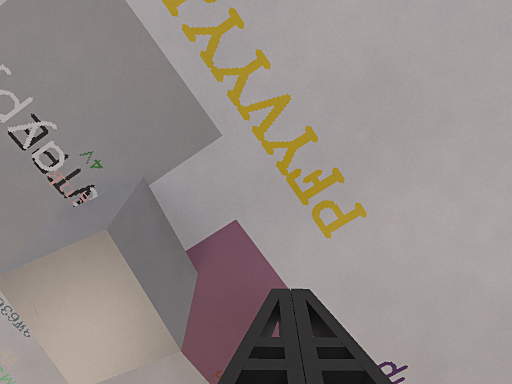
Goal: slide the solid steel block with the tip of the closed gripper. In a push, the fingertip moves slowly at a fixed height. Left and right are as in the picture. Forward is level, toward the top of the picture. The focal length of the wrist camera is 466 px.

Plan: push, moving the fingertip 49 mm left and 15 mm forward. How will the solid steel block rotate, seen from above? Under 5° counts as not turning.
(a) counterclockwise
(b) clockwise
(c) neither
a
